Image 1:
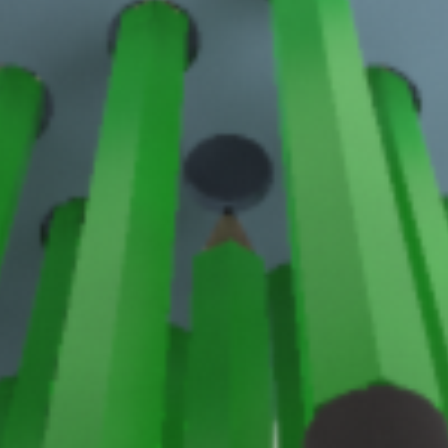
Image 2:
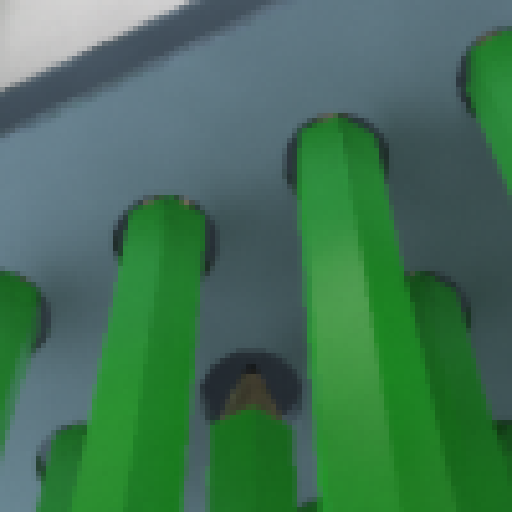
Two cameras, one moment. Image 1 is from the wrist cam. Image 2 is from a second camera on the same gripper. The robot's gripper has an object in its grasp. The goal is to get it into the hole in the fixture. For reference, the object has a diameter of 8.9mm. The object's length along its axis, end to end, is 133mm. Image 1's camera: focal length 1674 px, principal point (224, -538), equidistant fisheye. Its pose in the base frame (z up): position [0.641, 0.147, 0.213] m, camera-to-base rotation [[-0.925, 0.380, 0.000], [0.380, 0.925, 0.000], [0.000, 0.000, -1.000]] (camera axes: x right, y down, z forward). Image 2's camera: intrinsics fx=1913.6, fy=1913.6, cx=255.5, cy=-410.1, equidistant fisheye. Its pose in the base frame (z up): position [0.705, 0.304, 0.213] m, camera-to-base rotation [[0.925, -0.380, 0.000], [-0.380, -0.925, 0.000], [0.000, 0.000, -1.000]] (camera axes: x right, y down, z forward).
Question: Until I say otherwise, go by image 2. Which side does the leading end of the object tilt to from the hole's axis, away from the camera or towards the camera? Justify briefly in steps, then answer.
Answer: If it were straight, the object would be seen about 23° from end-on
It's seen about 25° from end-on
Its back end leans 25 - 23 = 2° away from the camera, so its leading end points towards the camera
=> Towards
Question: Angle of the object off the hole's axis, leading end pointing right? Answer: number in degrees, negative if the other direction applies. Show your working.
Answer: Leading end at (250, 366)
20 mm back along its center line: (251, 454)
If it were straight, that would be at (250, 448)
The difference has a component of 1.0 px right
At about 10.75 px/mm, that's 1.0 / 10.75 = 0.1 mm
Its back end leans asin(0.1 / 20) = 0° that way
=> 0
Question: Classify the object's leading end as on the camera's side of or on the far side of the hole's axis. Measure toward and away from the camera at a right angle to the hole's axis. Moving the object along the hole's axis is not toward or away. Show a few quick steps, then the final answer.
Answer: Image 2: leading end at (250, 366), hole at (251, 396)
Image 1: leading end at (228, 209), hole at (228, 174)
Let g be the gap along the axis, d the offset away from image 2's camera, and s the offset to the right in image 2
s ≈ -0.1 mm
In image 2 it looks -3.2 mm out along the axis: 0.41 g + 0.91 d = -3.2
In image 1 it looks 4.3 mm out along the axis: 0.41 g - 0.91 d - 0.01 s = 4.3
Solving: g = 1.3 mm, d = -4.1 mm
=> Camera's side
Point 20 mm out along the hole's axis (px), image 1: (228, 248)
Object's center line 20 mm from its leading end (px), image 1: (228, 281)
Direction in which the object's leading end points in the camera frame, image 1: [0.00, 0.03, 1.00]
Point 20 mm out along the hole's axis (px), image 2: (250, 480)
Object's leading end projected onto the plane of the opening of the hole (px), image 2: (250, 361)
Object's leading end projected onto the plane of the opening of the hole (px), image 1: (228, 205)
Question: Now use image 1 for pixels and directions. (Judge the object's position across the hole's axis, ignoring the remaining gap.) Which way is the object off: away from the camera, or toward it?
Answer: away
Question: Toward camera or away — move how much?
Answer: 4.2 mm toward the camera.
